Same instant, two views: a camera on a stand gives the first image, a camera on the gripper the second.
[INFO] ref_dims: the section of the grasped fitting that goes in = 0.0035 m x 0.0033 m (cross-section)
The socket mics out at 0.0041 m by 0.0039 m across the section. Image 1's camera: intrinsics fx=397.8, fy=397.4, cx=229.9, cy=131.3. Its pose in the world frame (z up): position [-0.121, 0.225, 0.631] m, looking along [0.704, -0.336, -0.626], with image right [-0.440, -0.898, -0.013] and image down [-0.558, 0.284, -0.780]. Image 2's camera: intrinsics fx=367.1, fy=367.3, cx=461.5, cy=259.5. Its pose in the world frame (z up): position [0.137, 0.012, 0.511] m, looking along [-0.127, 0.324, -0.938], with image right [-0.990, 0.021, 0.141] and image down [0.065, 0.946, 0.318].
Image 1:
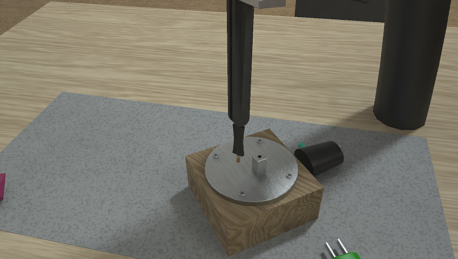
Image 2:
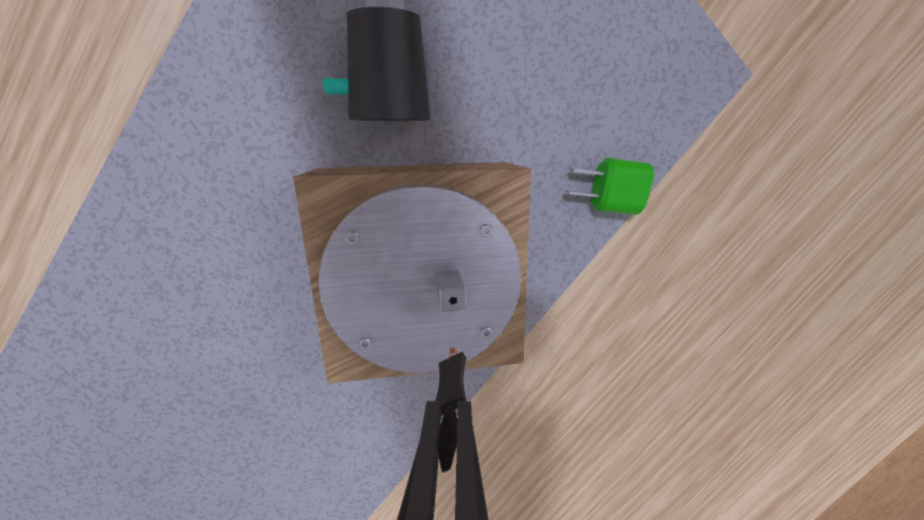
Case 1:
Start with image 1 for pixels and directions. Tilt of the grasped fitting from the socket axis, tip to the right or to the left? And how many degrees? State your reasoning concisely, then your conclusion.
Tip at (238,161)
30 mm back along its center line: (238,134)
If it were straight, that would be at (238,137)
The difference has a component of 0.2 px to the right
At about 1.11 px/mm, that's 0.2 / 1.11 = 0.2 mm
Its rear end leans asin(0.2 / 30) = 0° that way
So: 0°
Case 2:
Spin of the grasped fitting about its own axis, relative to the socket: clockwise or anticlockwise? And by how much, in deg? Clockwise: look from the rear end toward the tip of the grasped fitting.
Can't tell exactly from this view: probably between 17° anticlockwise and 48° anticlockwise. I'd look again from closer, or from another side.
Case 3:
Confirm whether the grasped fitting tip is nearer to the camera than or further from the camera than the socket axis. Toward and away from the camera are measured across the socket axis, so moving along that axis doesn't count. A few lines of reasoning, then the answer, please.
Image 1: tip at (238,161), socket at (259,156)
Image 2: tip at (453,350), socket at (453,300)
Let g be the gap along the axis, d the offset away from image 1's camera, and s the offset to the right in image 1
s ≈ -20.2 mm
In image 1 it looks -5.9 mm out along the axis: 0.74 g + 0.67 d + 0.02 s = -5.9
In image 2 it looks 20.4 mm out along the axis: 0.44 g - 0.6 d - 0.67 s = 20.4
Solving: g = 1.8 mm, d = -10.2 mm
So: nearer
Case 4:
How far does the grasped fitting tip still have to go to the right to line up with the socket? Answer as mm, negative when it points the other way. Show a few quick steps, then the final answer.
Tip at (238,161), socket at (259,156)
Gap along the axis ≈ 1.9 mm
Pushed straight in, it lands at (238,163)
Its miss has a component of 21.2 px to the left
Scale that way ≈ 1.05 px/mm
Offset = 21.2 / 1.05 = 20.2 mm
So: 20.2
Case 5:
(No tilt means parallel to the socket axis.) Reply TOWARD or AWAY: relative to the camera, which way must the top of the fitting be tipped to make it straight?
TOWARD
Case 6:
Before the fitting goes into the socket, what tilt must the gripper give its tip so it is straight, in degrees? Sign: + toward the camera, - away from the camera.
-10°
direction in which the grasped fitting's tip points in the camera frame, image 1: [0.00, 0.87, 0.49]
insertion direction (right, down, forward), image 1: [0.01, 0.78, 0.63]
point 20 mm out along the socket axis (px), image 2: (459,323)
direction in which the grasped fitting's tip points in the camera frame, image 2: [0.00, -0.24, 0.97]
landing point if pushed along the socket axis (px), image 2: (452,347)
